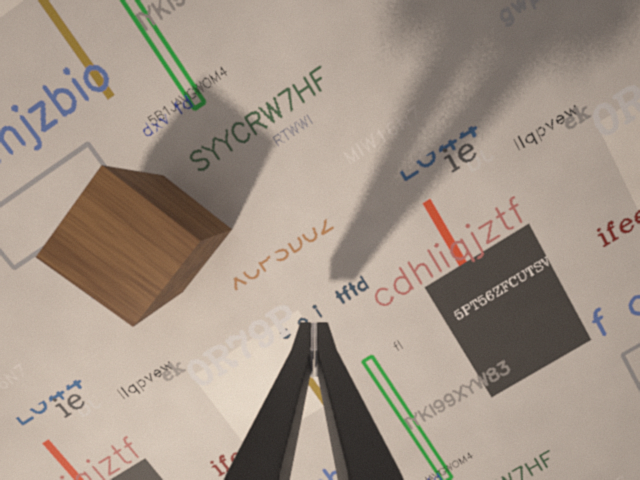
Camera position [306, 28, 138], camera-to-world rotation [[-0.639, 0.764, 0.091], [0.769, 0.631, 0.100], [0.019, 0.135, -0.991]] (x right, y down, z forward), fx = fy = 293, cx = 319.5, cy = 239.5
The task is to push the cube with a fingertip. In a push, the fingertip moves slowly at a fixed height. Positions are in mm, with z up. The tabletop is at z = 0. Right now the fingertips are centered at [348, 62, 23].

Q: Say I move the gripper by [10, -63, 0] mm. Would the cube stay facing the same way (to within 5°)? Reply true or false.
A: true

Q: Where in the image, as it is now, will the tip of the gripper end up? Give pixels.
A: [174, 256]

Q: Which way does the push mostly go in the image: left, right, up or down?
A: left

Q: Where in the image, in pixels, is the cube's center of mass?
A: [150, 241]

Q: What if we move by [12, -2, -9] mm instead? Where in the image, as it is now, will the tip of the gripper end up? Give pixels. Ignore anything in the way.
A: [294, 342]

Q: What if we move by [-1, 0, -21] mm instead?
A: [315, 312]
